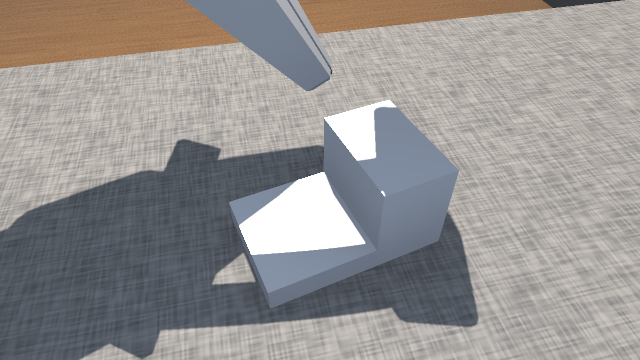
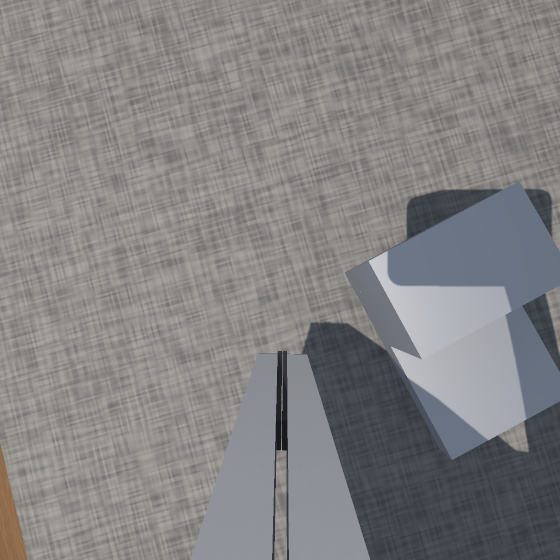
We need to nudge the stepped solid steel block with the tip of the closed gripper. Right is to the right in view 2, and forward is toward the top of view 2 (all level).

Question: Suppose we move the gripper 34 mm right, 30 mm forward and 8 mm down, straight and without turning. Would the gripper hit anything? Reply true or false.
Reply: true
